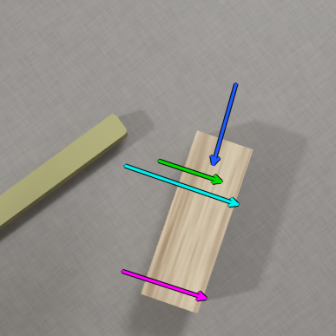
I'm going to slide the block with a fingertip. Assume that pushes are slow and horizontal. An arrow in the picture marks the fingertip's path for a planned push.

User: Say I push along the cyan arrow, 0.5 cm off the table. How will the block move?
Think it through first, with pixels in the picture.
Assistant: The push goes from [125, 165] to [237, 204].
In the picture, it goes mostly right.
The center of mass is at [195, 220].
The push's line passes above the center of mass.
Pushing right, above the center of mass, turns it clockwise.
Answer: It slides, and turns clockwise by about 45° (seen from above).
